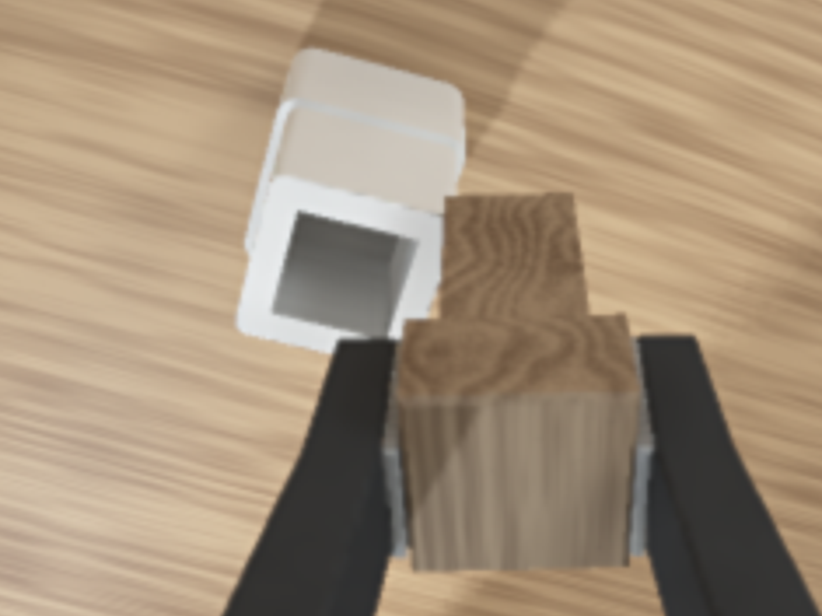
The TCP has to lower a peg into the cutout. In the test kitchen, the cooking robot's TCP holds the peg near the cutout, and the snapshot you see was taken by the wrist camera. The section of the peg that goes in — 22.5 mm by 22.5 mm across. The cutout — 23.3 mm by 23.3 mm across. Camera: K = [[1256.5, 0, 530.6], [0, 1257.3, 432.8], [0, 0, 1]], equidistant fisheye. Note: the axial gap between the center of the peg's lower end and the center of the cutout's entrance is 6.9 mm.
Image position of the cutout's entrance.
x=343, y=277

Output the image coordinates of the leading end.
x=509, y=249

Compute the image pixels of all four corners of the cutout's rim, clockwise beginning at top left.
x=297, y=209, x=419, y=240, x=386, y=340, x=270, y=313

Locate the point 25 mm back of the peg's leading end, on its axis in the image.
x=512, y=325

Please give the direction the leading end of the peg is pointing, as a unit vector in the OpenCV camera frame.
[-0.04, -0.61, 0.79]

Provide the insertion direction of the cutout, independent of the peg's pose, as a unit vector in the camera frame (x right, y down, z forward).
[-0.06, -0.62, 0.78]

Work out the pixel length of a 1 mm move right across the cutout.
5.3

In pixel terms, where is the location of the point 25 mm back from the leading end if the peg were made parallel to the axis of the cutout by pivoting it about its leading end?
x=517, y=326

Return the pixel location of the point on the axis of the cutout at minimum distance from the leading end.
x=340, y=296

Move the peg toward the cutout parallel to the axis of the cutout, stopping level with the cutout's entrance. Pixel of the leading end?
x=507, y=231

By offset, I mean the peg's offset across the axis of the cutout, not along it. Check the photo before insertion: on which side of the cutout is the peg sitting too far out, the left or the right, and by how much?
The right, 30.5 mm

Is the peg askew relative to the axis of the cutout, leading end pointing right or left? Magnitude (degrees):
2 degrees right

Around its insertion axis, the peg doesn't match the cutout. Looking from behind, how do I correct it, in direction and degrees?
Clockwise by 19°

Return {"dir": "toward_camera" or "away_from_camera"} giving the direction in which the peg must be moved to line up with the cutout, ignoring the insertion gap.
{"dir": "away_from_camera"}

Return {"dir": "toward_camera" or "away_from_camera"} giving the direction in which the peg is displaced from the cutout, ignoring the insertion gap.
{"dir": "toward_camera"}
